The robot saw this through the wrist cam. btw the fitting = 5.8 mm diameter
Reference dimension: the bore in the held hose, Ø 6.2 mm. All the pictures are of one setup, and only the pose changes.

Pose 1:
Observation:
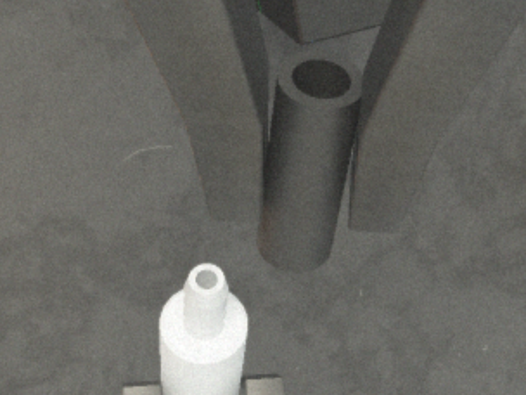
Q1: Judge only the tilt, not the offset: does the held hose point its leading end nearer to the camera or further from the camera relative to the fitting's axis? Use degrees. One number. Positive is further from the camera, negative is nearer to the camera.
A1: -11.2

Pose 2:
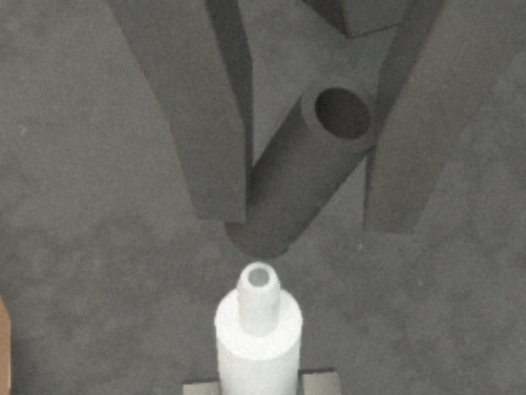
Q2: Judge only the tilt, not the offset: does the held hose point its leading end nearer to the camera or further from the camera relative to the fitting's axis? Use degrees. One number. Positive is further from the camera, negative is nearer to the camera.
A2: 2.4

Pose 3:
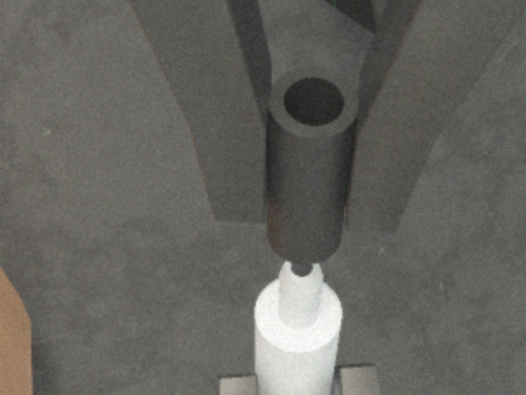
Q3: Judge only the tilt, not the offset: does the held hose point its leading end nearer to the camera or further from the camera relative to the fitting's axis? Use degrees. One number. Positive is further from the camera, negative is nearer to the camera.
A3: 0.0

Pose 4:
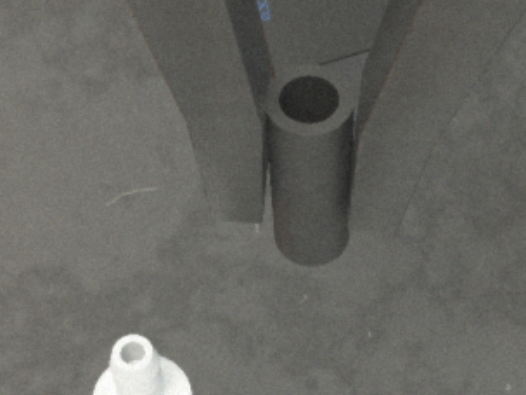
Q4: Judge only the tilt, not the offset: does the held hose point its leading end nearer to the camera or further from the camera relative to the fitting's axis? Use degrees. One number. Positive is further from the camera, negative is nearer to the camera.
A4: -0.6

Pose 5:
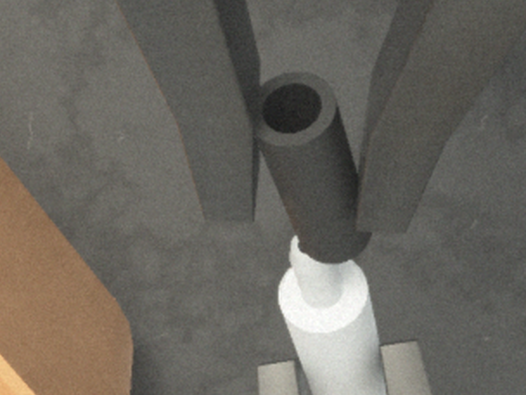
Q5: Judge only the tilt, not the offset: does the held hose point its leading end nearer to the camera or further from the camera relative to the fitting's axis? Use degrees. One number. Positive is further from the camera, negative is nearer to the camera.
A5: 0.5

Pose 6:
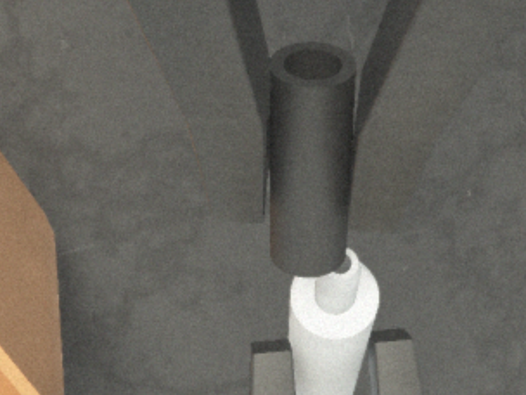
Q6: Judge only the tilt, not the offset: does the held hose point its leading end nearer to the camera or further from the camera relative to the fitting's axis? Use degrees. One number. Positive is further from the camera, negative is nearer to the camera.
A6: -28.6

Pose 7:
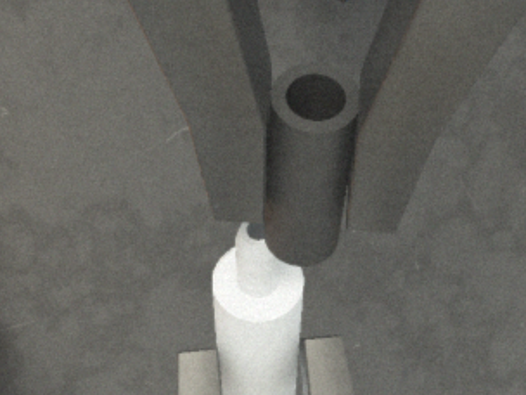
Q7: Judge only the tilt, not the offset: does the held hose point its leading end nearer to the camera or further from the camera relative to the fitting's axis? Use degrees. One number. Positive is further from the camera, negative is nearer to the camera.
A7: -1.9

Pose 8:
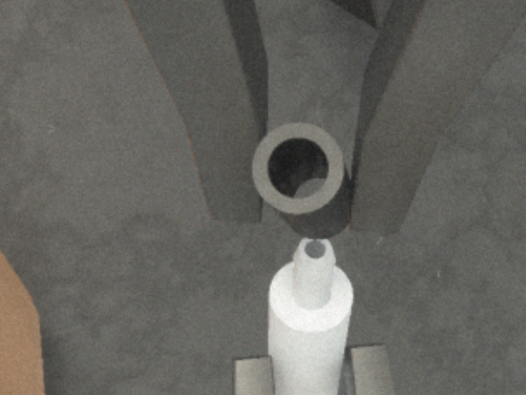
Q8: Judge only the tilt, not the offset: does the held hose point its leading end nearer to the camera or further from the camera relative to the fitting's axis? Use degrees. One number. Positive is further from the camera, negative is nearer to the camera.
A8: 25.1
